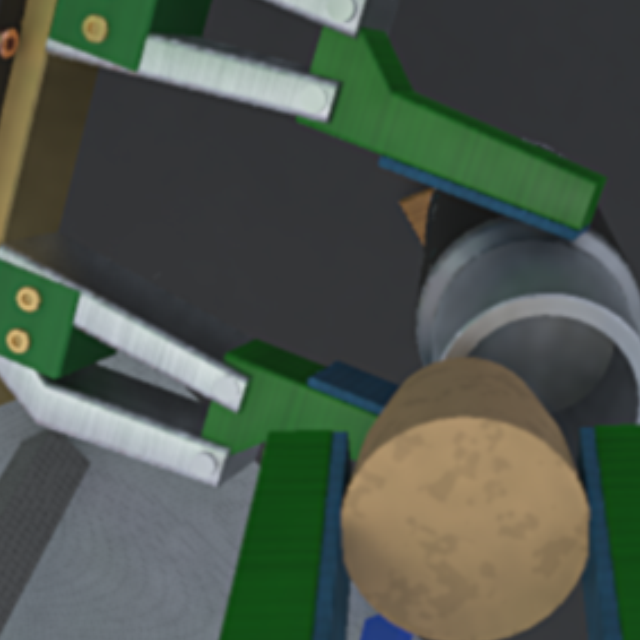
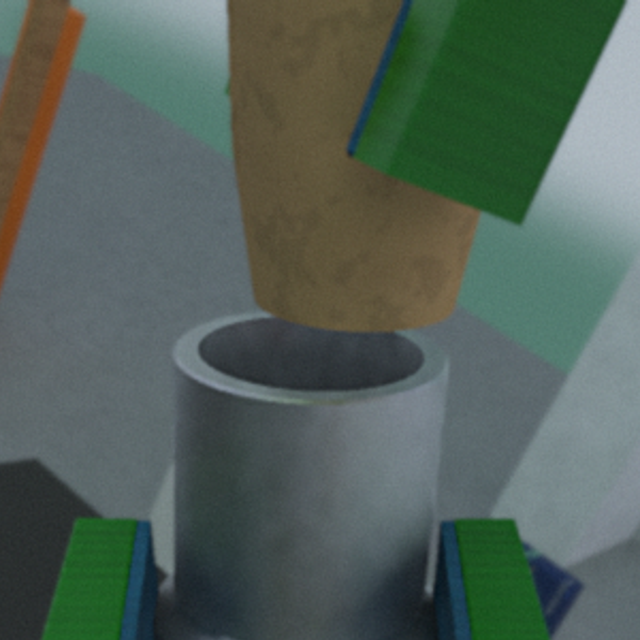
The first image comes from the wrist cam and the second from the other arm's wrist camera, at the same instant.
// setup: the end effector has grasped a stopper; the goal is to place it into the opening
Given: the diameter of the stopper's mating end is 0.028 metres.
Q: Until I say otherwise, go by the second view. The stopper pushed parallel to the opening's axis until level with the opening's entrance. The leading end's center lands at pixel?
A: (348, 384)
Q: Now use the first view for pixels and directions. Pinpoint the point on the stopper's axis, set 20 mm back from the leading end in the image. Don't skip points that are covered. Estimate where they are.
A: (464, 491)
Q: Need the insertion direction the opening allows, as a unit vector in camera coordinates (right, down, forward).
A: [-0.02, -0.35, 0.94]
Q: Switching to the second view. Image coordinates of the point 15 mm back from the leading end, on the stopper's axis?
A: (362, 163)
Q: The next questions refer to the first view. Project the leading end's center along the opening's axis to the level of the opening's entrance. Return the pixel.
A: (463, 407)
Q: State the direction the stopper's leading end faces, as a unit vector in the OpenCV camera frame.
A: [-0.02, -0.35, 0.94]
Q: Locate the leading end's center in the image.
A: (464, 432)
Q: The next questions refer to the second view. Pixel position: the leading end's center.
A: (353, 299)
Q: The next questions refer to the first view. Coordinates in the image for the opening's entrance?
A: (545, 405)
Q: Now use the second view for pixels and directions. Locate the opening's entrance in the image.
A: (311, 350)
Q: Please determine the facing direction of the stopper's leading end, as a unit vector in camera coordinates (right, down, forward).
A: [-0.04, 0.89, 0.45]
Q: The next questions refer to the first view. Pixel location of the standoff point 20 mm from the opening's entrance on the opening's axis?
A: (555, 458)
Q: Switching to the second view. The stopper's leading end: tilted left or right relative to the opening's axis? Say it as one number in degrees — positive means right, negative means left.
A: 0
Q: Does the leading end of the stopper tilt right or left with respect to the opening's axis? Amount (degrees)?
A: 0°
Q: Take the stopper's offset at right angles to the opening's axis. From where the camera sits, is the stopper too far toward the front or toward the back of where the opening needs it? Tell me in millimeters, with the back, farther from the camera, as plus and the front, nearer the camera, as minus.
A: -11.2 mm
